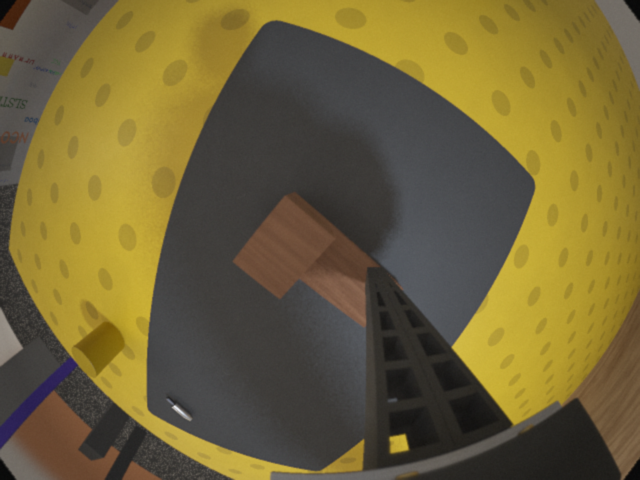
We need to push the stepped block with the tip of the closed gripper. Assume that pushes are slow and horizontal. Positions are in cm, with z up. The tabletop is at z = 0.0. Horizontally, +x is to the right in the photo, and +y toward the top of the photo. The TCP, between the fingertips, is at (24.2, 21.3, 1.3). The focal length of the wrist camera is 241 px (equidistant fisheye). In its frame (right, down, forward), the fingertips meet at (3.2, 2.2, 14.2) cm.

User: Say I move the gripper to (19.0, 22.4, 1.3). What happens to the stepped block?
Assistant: It slides, and turns clockwise by about 15° (seen from above).

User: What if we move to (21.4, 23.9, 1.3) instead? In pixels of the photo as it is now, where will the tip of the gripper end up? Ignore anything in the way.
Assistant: (326, 235)

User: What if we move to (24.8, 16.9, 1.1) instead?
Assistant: (374, 333)

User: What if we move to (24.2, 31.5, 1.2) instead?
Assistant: (376, 103)
